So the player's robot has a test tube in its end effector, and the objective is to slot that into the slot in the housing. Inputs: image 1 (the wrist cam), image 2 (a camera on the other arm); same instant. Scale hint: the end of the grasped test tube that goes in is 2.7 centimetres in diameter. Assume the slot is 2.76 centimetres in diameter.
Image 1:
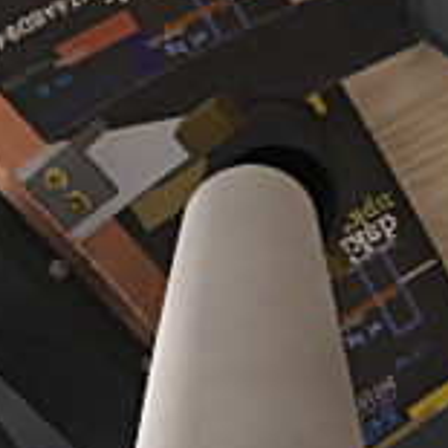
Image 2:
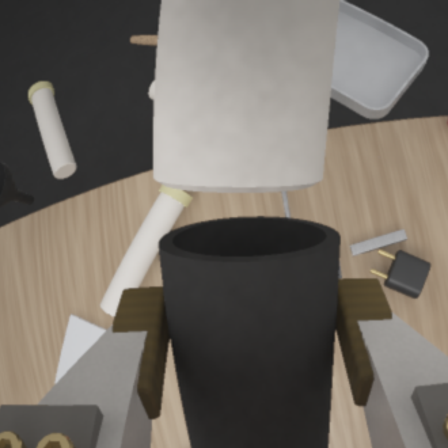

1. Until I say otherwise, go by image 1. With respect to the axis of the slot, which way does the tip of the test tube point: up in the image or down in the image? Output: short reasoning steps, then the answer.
Tip at (249, 225)
50 mm back along its center line: (249, 326)
If it were straight, that would be at (249, 310)
The difference has a component of 16.3 px down in the image
At about 5.97 px/mm, that's 16.3 / 5.97 = 2.7 mm
Its tail end leans asin(2.7 / 50) = 3° that way, so its tip points up in the image
Answer: Up
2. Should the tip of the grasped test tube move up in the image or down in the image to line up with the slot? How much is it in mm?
Up, 1.3 mm
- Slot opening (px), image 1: (273, 205)
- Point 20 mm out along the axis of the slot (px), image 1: (276, 229)
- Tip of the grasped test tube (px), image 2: (238, 179)
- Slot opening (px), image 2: (249, 234)
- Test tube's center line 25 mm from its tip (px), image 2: (247, 27)
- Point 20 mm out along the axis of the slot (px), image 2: (249, 121)
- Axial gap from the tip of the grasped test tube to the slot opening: 10.4 mm
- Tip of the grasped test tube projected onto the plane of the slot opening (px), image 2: (239, 241)
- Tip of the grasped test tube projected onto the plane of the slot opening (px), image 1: (249, 213)
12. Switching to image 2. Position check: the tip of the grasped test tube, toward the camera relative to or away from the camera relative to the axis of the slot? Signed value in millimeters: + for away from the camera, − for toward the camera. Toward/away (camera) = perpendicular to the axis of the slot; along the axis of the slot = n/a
-5.1
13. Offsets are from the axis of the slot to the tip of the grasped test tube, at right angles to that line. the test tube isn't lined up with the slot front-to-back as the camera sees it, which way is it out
forward, toward the camera
